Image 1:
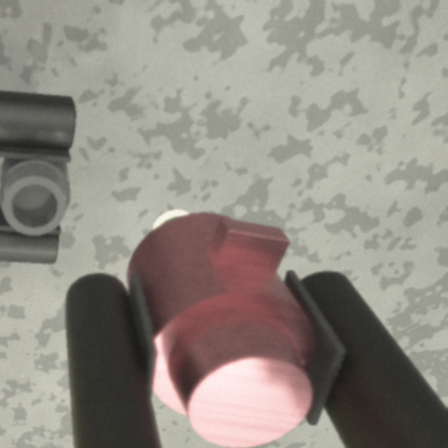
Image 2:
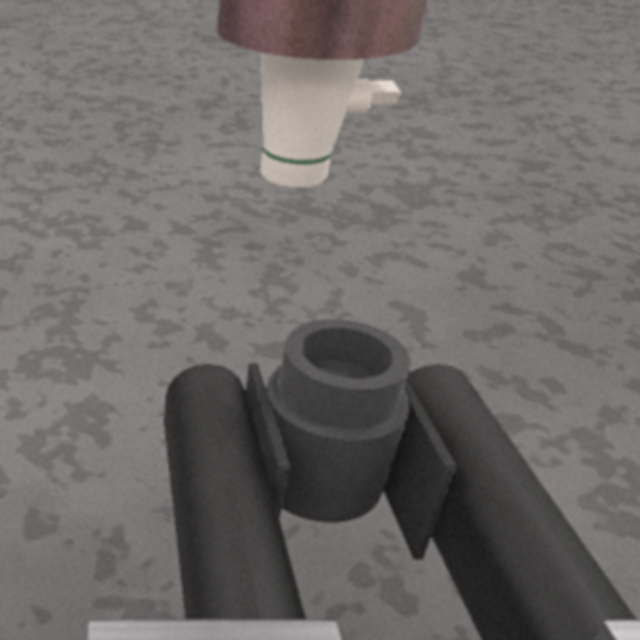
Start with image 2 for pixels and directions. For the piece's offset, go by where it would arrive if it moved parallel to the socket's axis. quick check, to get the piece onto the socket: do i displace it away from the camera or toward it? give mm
toward the camera, 32 mm

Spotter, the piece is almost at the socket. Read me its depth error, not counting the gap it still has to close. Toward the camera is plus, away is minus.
-32 mm

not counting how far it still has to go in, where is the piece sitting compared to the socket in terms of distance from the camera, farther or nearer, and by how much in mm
farther, 32 mm

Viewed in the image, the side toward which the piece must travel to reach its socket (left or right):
Right

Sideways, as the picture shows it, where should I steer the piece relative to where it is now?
Further right

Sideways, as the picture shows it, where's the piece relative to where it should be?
Too far left
